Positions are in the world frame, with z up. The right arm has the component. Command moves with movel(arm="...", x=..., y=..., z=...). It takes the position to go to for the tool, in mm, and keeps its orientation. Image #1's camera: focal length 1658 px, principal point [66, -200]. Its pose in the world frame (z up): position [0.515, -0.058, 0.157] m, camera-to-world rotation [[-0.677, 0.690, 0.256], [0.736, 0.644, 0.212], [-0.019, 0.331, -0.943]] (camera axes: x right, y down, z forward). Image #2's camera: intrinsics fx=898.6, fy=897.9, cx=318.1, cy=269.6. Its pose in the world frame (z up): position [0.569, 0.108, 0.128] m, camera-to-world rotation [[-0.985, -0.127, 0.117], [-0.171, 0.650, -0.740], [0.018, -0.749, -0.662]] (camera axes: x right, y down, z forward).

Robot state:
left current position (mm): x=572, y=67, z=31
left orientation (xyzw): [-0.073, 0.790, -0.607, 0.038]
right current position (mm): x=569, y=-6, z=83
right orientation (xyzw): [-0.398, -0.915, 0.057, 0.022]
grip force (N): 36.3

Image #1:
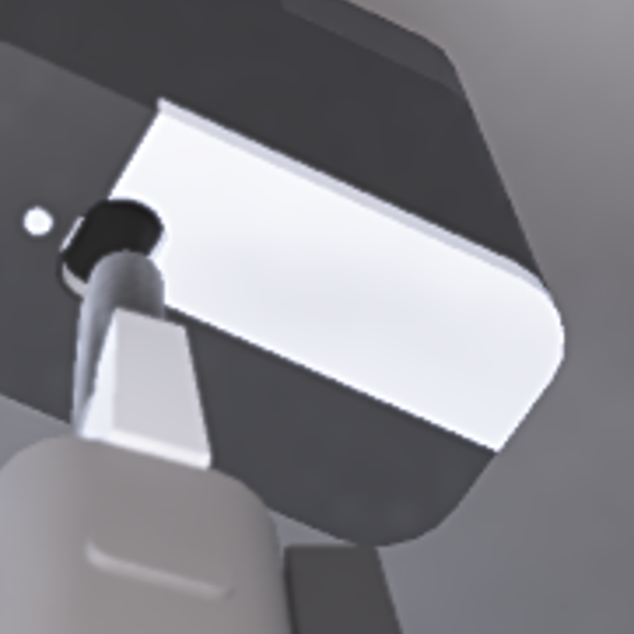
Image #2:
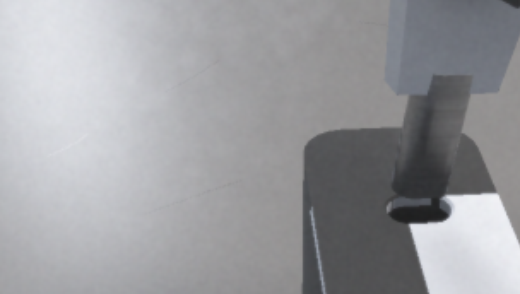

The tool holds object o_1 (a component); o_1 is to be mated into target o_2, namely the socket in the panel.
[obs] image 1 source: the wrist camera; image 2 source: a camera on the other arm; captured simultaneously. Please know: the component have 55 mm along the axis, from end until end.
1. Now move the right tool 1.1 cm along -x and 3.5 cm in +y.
movel(arm="right", x=558, y=29, z=83)
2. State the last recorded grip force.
36.3 N
